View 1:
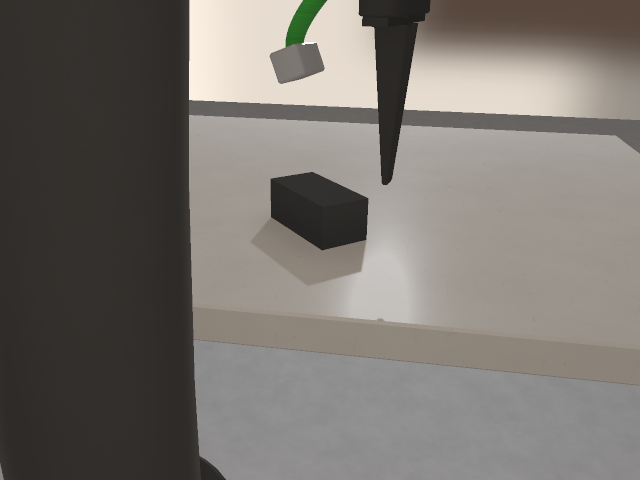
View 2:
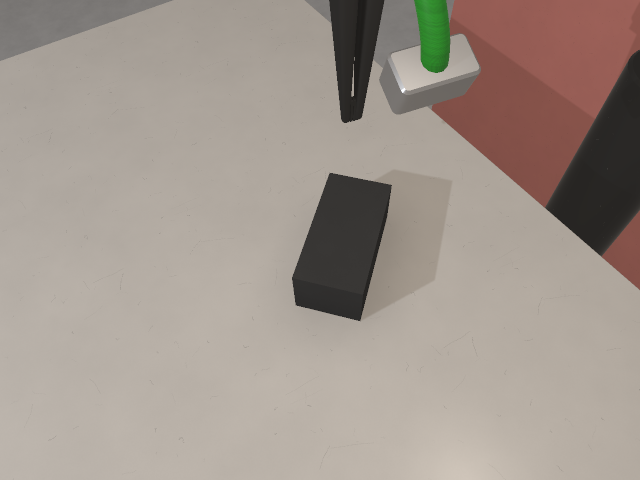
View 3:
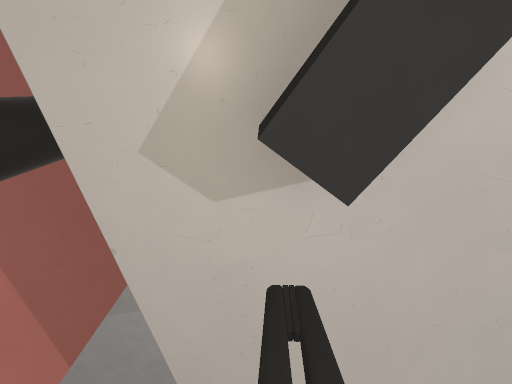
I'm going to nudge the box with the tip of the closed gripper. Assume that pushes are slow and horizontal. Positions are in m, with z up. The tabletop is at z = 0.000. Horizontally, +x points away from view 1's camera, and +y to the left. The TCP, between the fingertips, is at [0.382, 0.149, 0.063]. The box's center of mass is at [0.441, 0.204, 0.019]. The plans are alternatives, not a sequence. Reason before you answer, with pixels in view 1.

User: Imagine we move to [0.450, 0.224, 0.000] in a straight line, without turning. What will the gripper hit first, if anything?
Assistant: Path of the gripper's tip: [386, 182] to [294, 223]
Height above the table: 0.063 m to 0.000 m
After 0.046 m, a finger hits the box at [349, 200].
Answer: The box

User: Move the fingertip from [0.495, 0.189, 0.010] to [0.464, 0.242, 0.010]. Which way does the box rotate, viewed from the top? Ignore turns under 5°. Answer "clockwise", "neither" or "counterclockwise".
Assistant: Center of mass: [316, 208]
Path: [332, 199] to [276, 209]
Looking along the push, its line passes 0.039 m right of the center of mass.
Pushing on the right turns it counterclockwise.
Answer: counterclockwise

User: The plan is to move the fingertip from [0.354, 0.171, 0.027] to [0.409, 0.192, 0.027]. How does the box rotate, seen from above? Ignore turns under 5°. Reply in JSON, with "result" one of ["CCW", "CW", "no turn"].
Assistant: Center of mass: [316, 208]
Path: [359, 236] to [331, 212]
The line of the push goes through the center of mass.
That leaves almost no lever to turn it.
Answer: {"result": "no turn"}

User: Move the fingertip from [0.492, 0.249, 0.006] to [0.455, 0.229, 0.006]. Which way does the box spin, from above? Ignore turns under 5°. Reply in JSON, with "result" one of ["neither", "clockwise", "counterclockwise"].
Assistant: Center of mass: [316, 208]
Path: [272, 202] to [289, 216]
Looking along the push, its line passes 0.016 m right of the center of mass.
Pushing on the right turns it counterclockwise.
Answer: {"result": "counterclockwise"}

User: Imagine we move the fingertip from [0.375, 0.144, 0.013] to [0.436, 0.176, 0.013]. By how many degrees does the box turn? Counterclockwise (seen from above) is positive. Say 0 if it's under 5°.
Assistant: Center of mass: [316, 208]
Path: [390, 243] to [347, 216]
Looking along the push, its line passes 0.022 m right of the center of mass.
Pushing on the right turns it counterclockwise.
Answer: 21

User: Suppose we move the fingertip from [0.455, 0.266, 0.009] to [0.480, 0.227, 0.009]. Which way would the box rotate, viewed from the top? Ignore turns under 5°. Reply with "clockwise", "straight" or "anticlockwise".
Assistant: Center of mass: [316, 208]
Path: [250, 211] to [293, 203]
Looking along the push, its line passes 0.046 m left of the center of mass.
Pushing on the left turns it clockwise.
Answer: clockwise
